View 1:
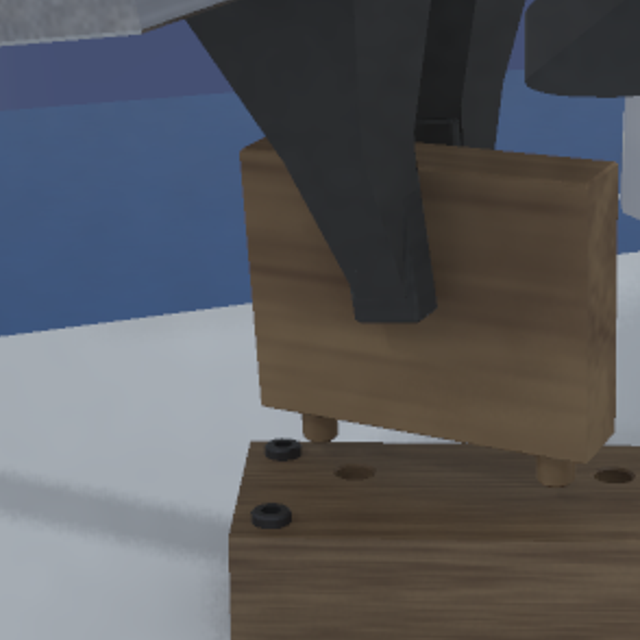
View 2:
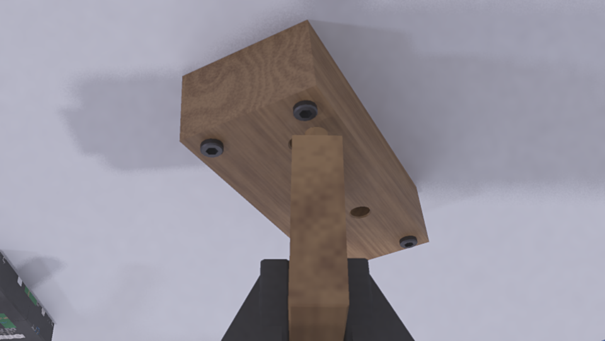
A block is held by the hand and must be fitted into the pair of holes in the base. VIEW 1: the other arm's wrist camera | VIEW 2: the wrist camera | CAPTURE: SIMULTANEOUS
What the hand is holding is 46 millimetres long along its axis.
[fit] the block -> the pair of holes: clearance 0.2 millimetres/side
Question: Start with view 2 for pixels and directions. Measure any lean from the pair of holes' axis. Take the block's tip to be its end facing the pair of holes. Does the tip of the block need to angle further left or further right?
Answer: Further left
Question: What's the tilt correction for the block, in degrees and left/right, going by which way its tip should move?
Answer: 5° left
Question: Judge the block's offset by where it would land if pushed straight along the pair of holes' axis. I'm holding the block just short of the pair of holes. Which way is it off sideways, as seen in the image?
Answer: Left.
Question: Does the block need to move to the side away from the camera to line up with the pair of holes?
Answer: Yes
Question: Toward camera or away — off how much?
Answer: 6.1 mm toward the camera.
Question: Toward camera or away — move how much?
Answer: 6.1 mm away from the camera.
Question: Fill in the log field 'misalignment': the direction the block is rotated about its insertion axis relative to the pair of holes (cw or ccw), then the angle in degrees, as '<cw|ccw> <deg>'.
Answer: cw 27
